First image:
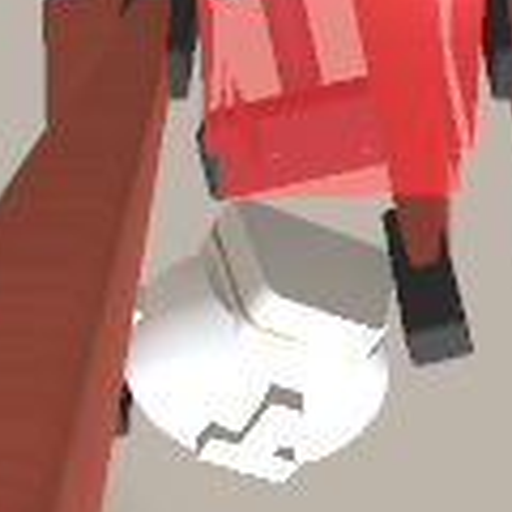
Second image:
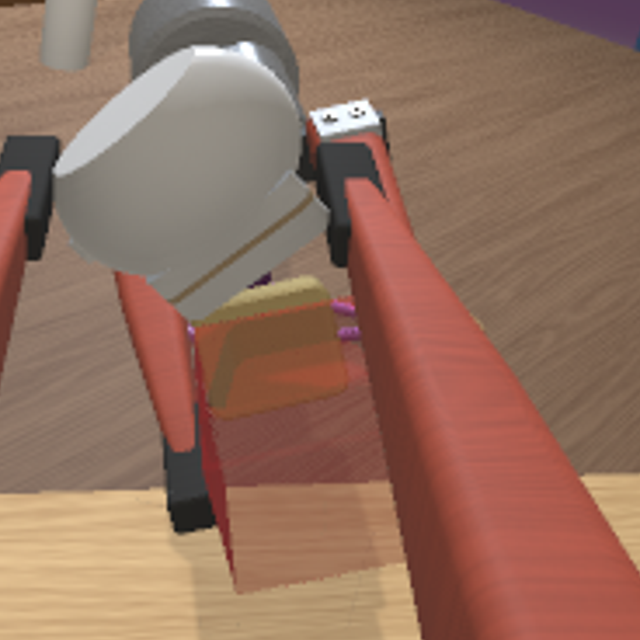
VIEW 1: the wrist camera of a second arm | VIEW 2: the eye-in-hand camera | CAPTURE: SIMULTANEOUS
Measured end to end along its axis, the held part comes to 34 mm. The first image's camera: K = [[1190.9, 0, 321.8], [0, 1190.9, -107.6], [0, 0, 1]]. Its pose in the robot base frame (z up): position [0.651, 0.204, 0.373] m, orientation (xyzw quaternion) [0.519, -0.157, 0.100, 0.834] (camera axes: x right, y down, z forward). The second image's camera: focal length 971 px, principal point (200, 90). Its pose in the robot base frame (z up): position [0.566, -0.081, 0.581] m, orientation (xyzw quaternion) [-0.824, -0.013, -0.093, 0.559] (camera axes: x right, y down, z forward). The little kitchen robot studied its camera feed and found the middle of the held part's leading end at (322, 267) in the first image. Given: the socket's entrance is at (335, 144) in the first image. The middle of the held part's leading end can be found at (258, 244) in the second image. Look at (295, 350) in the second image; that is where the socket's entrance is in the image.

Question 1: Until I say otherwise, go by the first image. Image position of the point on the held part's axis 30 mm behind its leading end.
(231, 390)
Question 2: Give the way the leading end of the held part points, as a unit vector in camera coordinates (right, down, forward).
[0.50, -0.79, -0.36]
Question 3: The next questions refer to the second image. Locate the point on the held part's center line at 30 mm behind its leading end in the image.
(140, 129)
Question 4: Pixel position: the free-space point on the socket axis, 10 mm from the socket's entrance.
(285, 303)
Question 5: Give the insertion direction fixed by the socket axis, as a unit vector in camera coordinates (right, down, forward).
[0.20, 0.89, 0.42]
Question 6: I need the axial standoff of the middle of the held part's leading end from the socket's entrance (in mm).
16.1 mm
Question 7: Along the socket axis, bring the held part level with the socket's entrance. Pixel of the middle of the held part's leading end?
(274, 317)
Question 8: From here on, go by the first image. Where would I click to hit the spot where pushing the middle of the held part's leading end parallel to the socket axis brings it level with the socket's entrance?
(322, 188)
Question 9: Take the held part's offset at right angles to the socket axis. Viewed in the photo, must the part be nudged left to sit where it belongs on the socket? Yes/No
No
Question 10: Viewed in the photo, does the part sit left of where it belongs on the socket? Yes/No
Yes
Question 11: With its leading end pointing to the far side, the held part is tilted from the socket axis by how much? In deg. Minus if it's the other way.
+4
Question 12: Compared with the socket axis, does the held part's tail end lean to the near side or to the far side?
near side
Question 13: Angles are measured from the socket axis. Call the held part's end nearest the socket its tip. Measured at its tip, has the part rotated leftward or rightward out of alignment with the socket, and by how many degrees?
Rightward, 30°
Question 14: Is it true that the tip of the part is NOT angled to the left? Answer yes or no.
yes
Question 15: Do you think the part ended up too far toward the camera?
Yes
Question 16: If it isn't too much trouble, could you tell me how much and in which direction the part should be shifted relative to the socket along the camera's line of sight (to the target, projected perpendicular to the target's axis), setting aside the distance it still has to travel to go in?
9.8 mm away from the camera
